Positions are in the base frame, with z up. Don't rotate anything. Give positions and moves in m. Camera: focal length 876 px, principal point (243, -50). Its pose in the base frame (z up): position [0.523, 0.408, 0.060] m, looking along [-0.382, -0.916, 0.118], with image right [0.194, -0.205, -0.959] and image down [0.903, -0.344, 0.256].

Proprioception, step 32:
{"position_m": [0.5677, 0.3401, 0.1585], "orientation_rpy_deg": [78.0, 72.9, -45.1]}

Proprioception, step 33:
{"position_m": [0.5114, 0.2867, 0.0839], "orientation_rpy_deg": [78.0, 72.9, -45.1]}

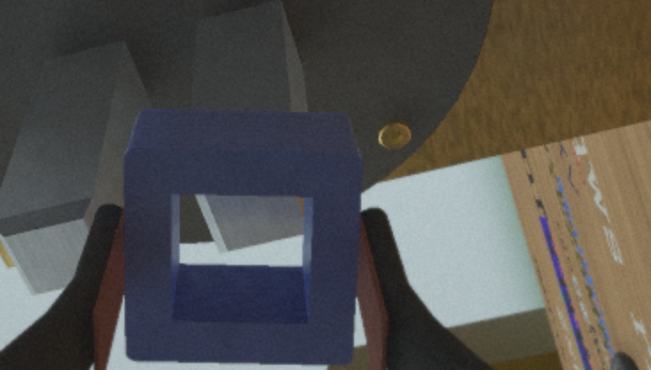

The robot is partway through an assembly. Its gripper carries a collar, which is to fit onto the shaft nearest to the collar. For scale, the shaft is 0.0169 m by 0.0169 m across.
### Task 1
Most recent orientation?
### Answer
[78.0, 72.9, -45.1]

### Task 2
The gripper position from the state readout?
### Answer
[0.5114, 0.2867, 0.0839]

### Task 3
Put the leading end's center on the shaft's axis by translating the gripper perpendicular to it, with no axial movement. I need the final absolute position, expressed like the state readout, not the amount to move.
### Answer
[0.5159, 0.2815, 0.0836]
